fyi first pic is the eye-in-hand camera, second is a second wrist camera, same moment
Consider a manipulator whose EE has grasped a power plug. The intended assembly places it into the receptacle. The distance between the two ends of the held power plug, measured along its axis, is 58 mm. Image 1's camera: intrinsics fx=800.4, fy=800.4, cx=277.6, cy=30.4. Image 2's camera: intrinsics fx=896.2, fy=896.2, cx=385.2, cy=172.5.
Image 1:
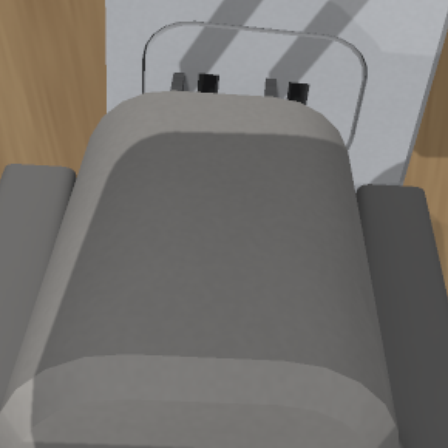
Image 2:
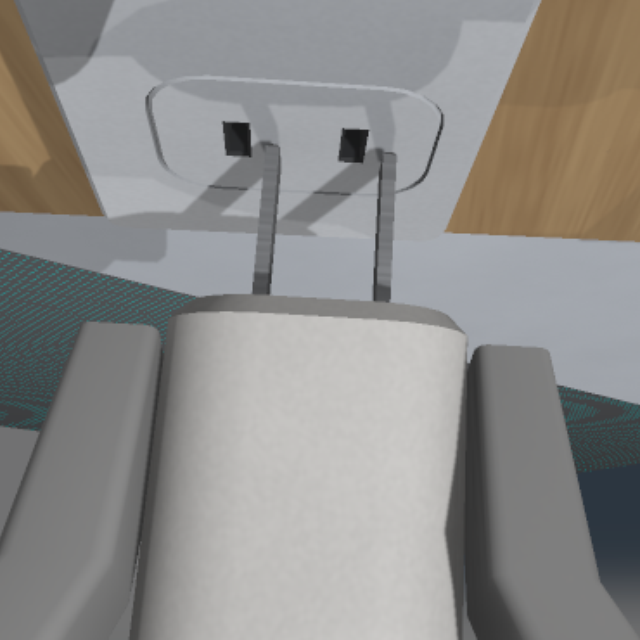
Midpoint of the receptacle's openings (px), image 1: (251, 99)
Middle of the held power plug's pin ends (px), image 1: (224, 93)
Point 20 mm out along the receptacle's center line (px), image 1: (244, 205)
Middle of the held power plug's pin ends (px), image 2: (331, 156)
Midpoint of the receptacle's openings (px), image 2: (295, 143)
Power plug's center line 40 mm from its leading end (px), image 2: (304, 542)
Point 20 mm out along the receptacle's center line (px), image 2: (285, 317)
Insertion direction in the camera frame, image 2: [0.00, -0.89, 0.46]
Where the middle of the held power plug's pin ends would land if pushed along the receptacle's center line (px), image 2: (331, 150)
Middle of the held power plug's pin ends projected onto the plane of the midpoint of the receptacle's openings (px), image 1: (224, 90)
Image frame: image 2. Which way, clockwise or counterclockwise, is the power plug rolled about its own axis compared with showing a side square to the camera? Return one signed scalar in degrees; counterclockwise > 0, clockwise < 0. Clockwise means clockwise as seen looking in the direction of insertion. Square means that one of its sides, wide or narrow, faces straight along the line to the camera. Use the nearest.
0
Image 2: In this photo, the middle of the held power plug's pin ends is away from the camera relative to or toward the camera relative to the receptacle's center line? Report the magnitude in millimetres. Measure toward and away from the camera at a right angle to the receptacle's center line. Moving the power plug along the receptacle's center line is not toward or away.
Away, 1.3 mm
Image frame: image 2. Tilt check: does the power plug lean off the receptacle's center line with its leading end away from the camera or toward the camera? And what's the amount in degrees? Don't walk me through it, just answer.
Toward, 9°
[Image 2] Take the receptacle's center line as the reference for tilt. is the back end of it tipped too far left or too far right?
left
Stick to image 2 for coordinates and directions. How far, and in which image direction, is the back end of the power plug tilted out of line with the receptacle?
2° to the left
